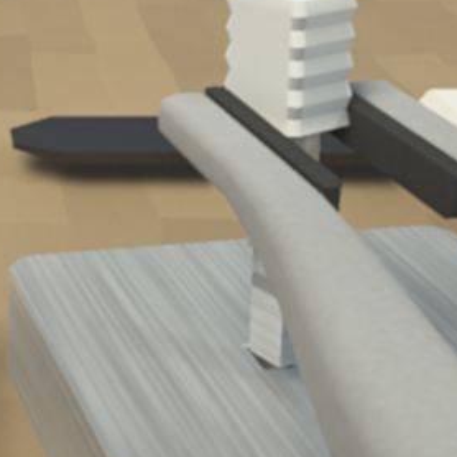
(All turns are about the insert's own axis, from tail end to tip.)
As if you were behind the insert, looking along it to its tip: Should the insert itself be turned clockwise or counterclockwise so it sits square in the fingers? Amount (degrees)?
19° clockwise
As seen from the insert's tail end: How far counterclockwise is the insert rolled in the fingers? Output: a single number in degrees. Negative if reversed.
+19
